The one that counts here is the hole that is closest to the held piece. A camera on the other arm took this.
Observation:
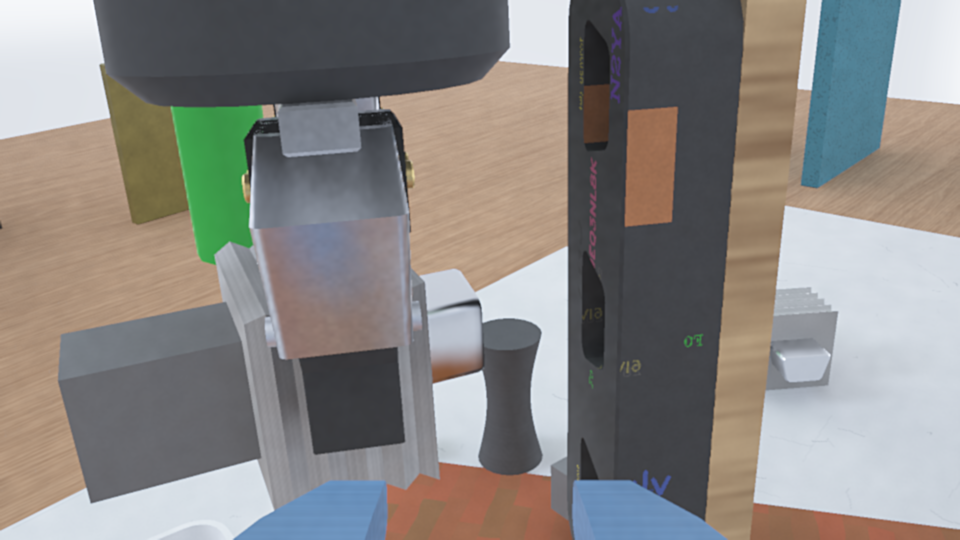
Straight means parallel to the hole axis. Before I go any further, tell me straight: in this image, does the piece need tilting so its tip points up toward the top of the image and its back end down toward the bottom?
No
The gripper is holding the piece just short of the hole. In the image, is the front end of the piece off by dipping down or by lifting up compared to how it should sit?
up
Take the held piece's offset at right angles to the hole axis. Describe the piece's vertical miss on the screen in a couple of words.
Too far up
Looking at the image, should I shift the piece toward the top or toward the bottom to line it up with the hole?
Shift it toward the bottom of the image.
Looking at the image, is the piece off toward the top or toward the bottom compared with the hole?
It's off toward the top of the image.
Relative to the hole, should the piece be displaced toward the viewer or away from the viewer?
Toward the viewer
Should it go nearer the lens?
Yes
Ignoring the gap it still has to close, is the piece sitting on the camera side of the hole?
No
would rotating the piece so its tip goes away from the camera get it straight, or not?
no
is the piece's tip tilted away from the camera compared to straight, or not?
yes
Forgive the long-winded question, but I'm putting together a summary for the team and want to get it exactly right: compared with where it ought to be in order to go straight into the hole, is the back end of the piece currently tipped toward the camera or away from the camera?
Toward
